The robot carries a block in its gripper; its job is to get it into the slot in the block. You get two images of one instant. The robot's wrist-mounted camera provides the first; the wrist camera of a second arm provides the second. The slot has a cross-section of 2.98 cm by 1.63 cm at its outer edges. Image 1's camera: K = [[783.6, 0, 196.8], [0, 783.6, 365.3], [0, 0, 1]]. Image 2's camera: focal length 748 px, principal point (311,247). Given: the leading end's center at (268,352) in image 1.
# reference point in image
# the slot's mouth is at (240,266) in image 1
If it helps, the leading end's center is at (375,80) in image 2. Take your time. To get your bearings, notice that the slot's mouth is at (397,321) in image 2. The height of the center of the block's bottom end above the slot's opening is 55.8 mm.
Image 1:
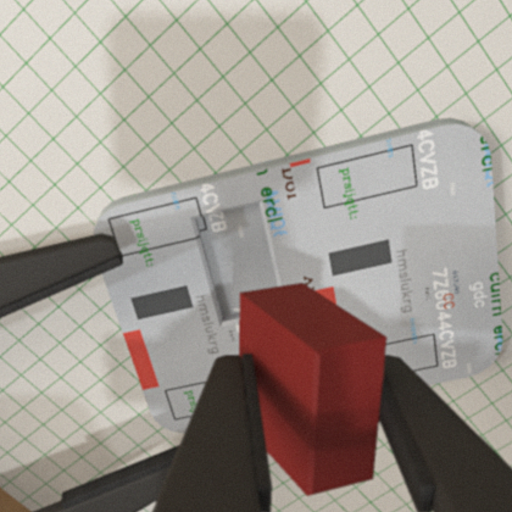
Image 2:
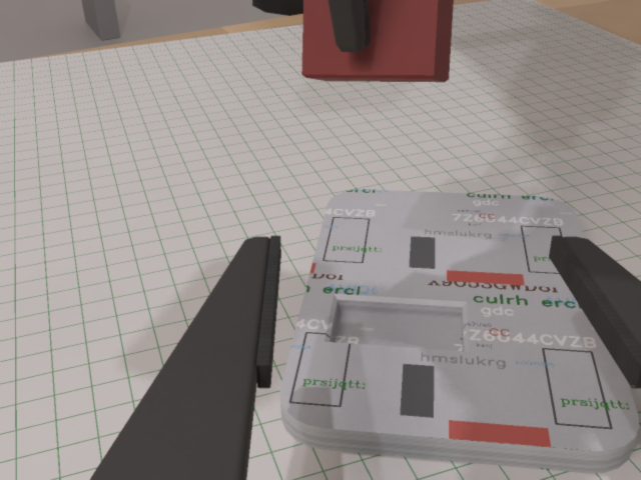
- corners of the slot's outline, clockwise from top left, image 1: (194,219), (259,204), (283,310), (222,323)
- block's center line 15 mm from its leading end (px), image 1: (306,385)
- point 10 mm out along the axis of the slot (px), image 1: (241,283)
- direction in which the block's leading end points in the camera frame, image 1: [-0.37, -0.40, 0.84]
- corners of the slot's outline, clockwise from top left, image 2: (337,296), (462,303), (464,348), (329,339)
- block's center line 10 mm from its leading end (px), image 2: (377,27)
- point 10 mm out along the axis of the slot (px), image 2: (399,285)
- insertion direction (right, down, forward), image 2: [0.03, 0.84, 0.54]
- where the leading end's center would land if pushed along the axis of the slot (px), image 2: (371,306)
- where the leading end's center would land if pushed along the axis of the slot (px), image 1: (253,239)
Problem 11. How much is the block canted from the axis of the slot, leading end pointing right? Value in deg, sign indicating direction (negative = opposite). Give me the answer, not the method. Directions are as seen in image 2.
-1
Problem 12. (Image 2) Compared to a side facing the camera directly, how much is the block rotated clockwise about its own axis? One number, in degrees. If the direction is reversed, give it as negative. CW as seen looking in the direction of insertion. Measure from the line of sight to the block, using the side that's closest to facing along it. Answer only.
18
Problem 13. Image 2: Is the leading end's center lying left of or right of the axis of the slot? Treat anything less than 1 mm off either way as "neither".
left
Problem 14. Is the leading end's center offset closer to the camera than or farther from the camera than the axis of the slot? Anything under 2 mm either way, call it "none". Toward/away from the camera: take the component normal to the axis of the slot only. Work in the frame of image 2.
farther
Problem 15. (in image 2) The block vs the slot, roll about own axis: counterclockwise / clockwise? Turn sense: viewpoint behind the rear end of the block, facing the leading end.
clockwise
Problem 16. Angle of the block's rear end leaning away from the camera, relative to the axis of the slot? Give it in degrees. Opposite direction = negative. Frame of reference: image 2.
23
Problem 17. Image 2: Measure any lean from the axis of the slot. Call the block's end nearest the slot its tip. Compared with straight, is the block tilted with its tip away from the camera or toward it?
It's tilted with its tip toward the camera.
